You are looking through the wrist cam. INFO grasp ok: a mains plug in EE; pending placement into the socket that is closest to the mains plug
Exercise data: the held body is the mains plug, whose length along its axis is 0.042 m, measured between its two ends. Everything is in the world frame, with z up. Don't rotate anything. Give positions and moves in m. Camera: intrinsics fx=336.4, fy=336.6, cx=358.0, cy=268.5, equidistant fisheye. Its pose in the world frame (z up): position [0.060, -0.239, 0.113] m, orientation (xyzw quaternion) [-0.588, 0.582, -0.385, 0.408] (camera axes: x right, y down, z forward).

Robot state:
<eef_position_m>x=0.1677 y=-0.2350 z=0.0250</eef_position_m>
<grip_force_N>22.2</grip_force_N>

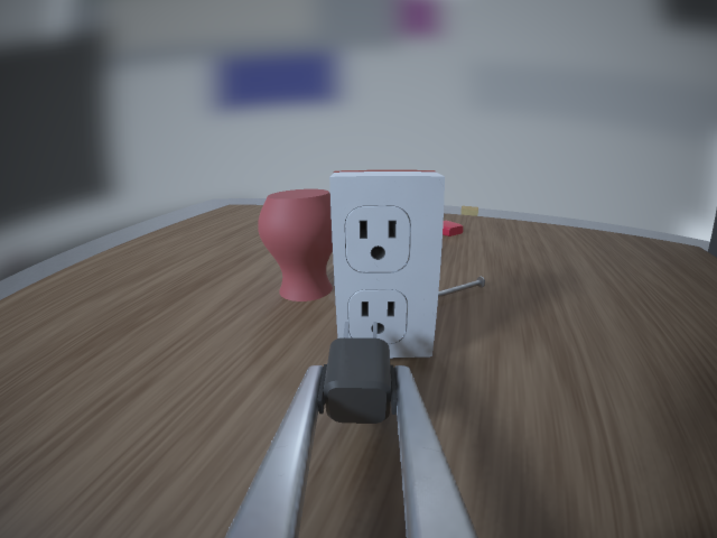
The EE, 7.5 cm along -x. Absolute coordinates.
x=0.0927 y=-0.2350 z=0.0250
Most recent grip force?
22.2 N
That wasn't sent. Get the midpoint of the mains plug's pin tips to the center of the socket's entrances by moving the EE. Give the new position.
x=0.1798 y=-0.2431 z=0.0268
